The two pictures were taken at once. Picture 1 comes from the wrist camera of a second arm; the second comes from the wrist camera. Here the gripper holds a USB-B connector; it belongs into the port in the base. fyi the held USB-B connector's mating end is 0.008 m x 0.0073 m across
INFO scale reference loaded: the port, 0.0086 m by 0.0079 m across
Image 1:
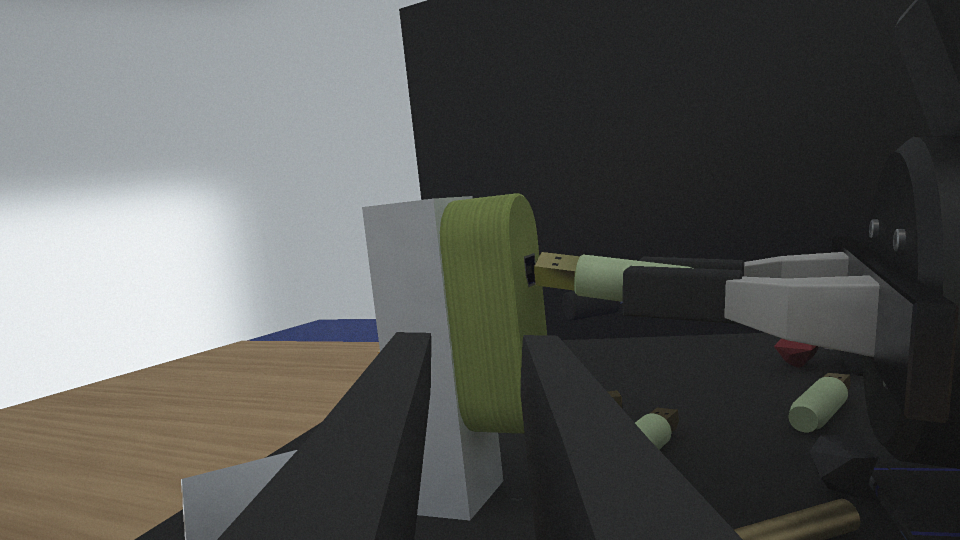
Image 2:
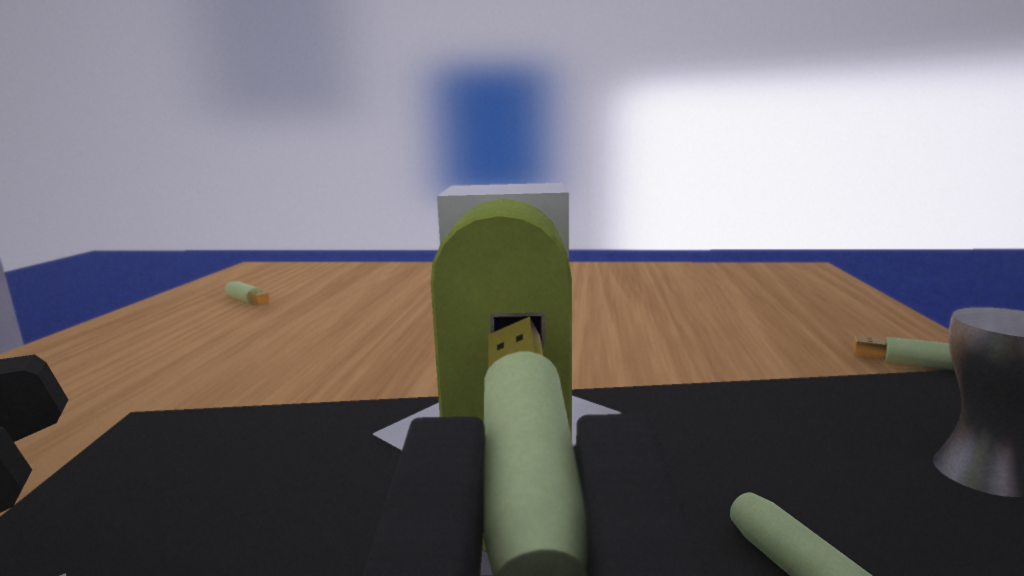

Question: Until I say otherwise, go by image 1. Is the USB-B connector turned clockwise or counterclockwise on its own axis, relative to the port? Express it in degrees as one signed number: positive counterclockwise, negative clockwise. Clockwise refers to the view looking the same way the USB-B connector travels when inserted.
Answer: +24
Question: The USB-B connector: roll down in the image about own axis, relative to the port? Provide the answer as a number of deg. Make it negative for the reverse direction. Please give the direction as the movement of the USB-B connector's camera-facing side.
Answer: +24
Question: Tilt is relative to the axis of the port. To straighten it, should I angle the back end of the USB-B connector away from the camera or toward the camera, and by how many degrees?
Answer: Toward the camera, 5 degrees
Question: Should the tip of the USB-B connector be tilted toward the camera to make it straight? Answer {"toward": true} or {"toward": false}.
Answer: {"toward": false}
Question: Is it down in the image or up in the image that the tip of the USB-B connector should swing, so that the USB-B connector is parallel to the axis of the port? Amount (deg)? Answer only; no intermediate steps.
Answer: Down, 11 degrees
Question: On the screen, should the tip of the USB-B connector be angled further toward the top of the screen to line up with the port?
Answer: No
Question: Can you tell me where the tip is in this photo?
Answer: (537, 269)
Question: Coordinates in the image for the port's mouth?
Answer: (530, 270)
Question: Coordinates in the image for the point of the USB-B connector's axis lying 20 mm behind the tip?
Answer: (606, 278)
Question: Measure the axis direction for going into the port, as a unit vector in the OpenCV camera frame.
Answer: [-0.91, 0.06, 0.40]
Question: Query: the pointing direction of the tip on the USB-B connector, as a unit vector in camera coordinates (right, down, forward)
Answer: [-0.94, -0.12, 0.32]
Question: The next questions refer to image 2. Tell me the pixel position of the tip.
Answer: (517, 340)
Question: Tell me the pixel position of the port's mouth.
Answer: (518, 336)
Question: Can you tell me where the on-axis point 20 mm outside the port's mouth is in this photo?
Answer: (516, 383)
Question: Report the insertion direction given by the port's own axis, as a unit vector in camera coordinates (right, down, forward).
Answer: [0.02, -0.26, 0.96]
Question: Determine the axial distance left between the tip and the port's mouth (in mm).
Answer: 2.2 mm
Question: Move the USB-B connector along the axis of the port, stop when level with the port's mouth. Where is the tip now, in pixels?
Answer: (517, 336)
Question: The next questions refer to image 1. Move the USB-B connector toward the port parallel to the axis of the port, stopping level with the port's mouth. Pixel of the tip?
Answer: (530, 270)
